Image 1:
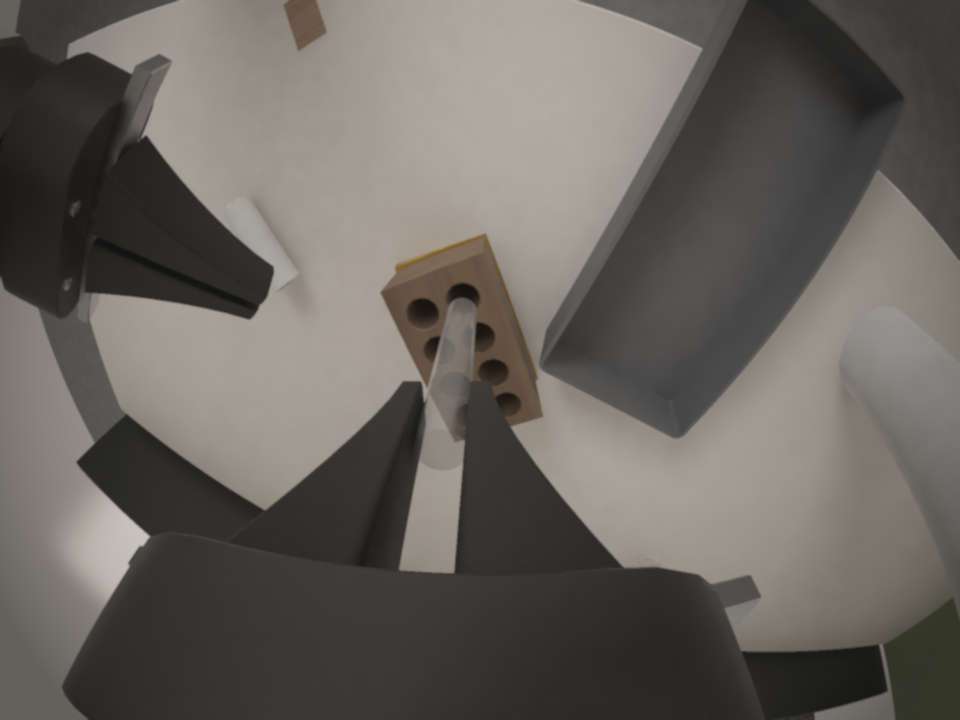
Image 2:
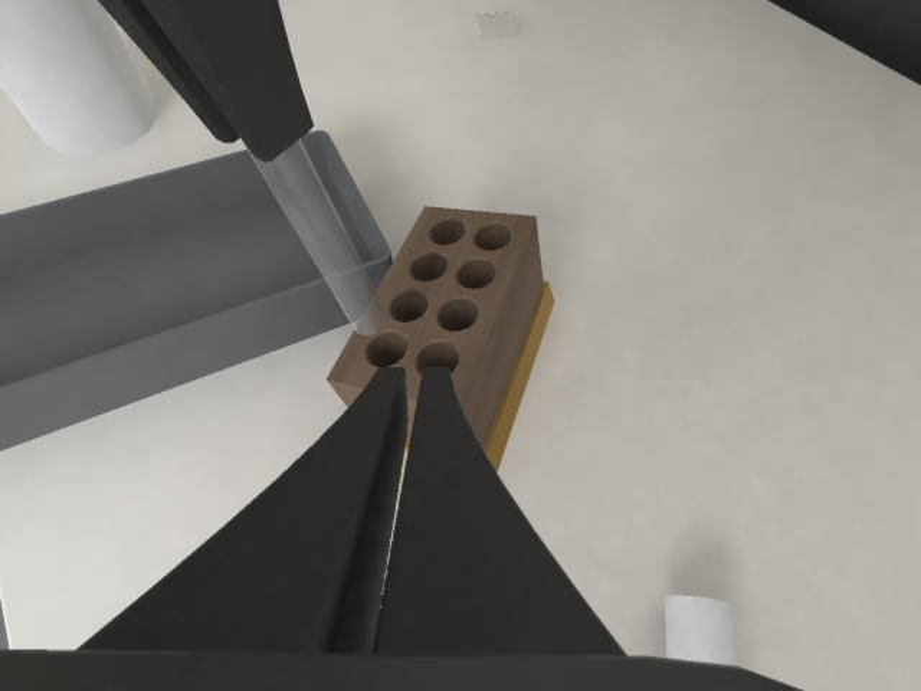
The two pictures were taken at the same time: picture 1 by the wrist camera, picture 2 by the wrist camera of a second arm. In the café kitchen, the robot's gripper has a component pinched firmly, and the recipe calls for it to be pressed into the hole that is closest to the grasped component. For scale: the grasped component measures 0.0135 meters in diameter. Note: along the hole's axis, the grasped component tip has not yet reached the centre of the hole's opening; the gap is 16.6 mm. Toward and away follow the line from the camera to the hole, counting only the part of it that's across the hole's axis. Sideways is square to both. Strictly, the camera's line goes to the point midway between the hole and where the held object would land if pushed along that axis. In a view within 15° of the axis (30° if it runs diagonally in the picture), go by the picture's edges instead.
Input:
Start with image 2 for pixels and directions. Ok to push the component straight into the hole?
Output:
Yes. It's lined up and straight, so slide it straight in.
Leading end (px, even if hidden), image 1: x=462, y=310
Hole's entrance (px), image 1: x=463, y=299
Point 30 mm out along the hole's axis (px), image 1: x=459, y=321
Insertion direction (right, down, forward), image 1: [0.01, -0.45, 0.89]
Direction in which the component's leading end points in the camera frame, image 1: [0.01, -0.45, 0.89]
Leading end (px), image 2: x=371, y=322
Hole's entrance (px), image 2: x=386, y=348
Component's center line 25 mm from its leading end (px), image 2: x=347, y=278
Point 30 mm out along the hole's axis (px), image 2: x=360, y=300
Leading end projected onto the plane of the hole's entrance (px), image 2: x=385, y=347
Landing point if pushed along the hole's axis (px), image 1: x=464, y=299
